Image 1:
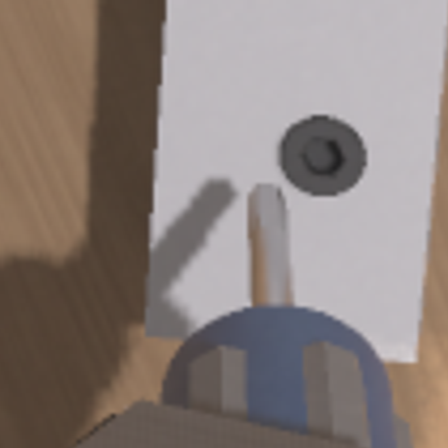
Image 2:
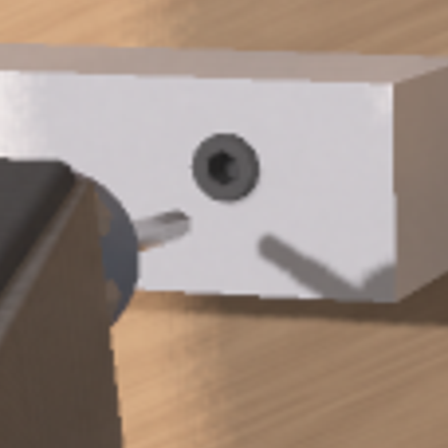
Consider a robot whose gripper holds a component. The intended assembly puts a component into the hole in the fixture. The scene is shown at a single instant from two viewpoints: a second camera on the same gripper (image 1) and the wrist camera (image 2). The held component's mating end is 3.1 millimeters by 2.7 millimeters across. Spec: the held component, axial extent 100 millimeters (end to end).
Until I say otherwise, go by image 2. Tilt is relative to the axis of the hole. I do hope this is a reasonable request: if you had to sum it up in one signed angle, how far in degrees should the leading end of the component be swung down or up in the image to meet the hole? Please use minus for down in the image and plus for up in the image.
+2°
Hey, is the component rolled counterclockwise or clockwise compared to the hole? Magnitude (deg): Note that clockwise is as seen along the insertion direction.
Can't tell exactly from this view: somewhere between 21° clockwise and 9° counterclockwise. A closer look or another angle would help.
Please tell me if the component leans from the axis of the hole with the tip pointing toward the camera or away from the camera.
Away
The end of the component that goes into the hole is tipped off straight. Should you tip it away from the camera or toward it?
toward
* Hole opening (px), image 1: (322, 158)
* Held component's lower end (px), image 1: (266, 198)
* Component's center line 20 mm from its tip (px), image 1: (271, 292)
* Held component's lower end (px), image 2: (178, 225)
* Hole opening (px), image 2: (222, 169)
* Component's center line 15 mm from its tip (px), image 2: (134, 236)
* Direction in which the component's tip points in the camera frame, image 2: [-0.01, -0.01, 1.00]
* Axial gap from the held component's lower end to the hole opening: 13.8 mm
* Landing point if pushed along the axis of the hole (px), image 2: (237, 201)
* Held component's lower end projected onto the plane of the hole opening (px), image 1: (280, 170)
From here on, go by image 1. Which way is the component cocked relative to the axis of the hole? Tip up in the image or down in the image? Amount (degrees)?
12° up
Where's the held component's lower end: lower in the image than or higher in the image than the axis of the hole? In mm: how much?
0.9 mm lower
